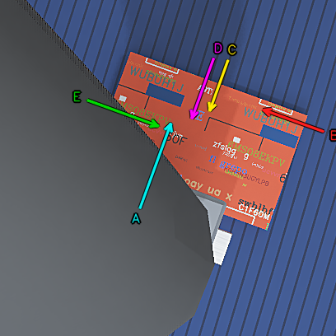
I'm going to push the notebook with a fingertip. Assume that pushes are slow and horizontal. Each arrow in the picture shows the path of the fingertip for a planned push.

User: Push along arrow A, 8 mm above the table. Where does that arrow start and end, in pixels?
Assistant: From (140, 207) to (170, 124)

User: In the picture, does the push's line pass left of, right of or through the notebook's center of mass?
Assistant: Left of it

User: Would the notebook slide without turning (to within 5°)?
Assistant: No
